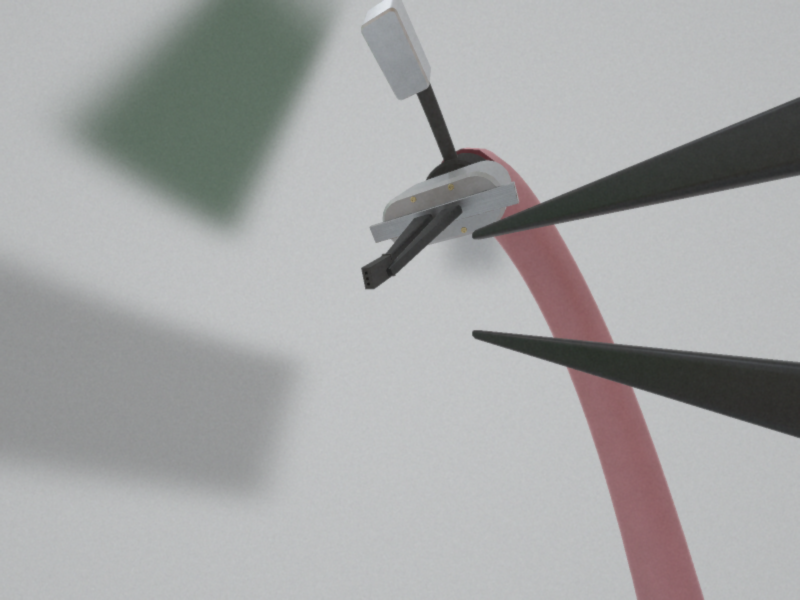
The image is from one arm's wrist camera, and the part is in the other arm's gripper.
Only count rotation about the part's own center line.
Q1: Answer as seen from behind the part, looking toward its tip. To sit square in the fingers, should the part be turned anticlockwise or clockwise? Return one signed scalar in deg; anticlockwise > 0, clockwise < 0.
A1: -9
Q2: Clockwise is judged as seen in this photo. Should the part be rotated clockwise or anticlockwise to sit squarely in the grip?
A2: Anticlockwise
